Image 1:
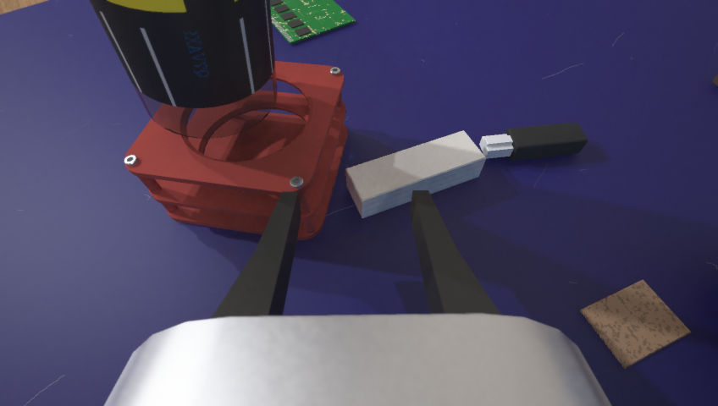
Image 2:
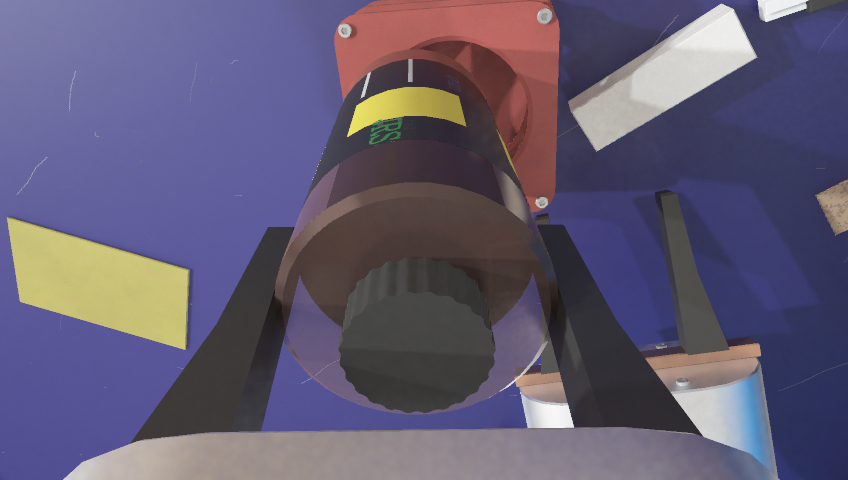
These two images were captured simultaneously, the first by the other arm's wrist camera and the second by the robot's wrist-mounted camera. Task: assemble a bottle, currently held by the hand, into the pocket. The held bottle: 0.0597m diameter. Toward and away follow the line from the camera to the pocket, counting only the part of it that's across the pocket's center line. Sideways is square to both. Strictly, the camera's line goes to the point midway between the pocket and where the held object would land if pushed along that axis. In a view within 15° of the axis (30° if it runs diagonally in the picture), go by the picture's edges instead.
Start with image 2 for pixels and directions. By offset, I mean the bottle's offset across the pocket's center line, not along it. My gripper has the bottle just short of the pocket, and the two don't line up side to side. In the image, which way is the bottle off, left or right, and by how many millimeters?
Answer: Left, 13.3 mm
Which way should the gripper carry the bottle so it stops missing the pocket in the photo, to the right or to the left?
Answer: It should carry it to the right.
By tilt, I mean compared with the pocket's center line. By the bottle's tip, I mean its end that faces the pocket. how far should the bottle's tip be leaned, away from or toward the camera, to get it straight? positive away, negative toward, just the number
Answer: -3°
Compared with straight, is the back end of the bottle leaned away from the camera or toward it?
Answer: Toward the camera
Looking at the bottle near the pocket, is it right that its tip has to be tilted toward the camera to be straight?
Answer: Yes
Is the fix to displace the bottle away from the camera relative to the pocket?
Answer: No
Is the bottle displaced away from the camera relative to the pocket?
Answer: Yes
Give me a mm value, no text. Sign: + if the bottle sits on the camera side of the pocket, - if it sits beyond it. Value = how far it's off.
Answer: -5.7
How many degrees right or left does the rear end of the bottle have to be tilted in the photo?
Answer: 8° left.
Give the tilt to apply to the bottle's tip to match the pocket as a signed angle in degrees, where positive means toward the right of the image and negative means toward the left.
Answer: +8°
